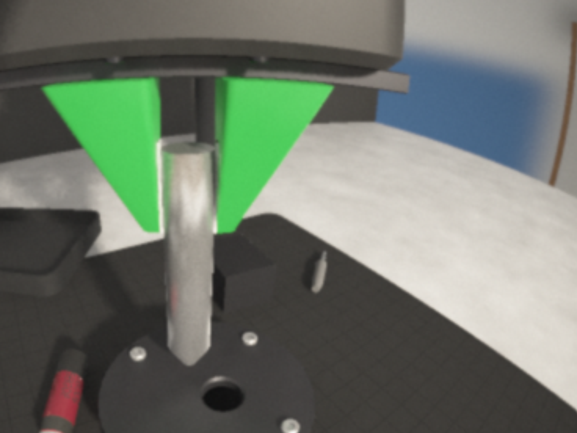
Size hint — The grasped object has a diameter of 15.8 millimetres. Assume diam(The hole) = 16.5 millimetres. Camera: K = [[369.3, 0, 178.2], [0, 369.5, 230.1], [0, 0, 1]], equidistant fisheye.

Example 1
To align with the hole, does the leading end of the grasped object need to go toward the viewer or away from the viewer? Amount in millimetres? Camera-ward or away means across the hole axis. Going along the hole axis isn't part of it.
toward, 9.6 mm
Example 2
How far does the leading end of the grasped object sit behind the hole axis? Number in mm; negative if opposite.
9.6
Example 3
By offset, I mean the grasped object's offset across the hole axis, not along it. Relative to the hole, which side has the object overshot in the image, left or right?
Left
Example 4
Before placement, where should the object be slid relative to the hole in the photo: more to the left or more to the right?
It should be slid more to the right.
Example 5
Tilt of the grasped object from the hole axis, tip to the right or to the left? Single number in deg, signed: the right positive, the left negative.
0
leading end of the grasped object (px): (189, 360)
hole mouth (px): (222, 393)
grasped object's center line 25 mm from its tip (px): (188, 313)
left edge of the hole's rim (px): (202, 393)
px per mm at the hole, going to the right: 2.5
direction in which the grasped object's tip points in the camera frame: [0.02, 0.90, 0.44]
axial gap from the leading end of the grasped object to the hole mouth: 9.2 mm
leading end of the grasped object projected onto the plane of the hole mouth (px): (188, 374)
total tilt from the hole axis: 1°
